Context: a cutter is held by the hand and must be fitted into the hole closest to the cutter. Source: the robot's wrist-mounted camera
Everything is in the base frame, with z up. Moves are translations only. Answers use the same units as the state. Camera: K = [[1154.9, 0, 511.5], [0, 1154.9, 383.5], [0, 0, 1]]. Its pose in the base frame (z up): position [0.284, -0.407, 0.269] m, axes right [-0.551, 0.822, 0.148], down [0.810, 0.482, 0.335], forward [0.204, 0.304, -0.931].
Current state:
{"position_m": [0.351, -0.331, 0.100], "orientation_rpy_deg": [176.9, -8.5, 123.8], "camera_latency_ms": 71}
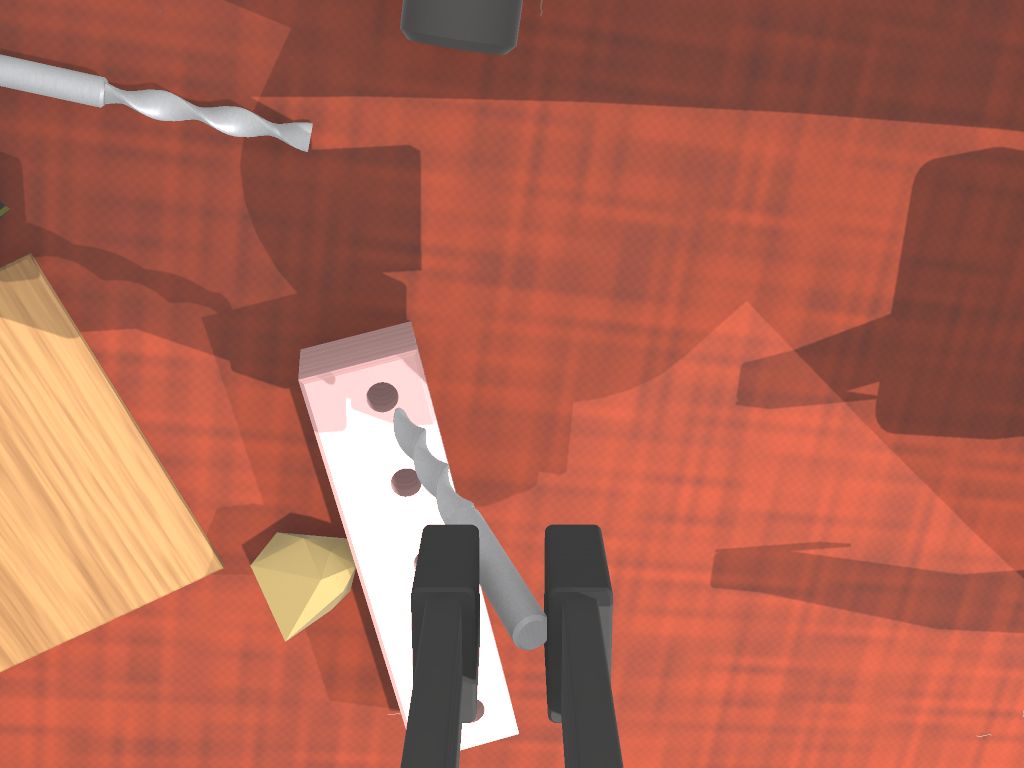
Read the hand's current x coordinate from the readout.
0.351 m
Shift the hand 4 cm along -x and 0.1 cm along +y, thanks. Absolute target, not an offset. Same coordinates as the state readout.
[0.311, -0.330, 0.100]
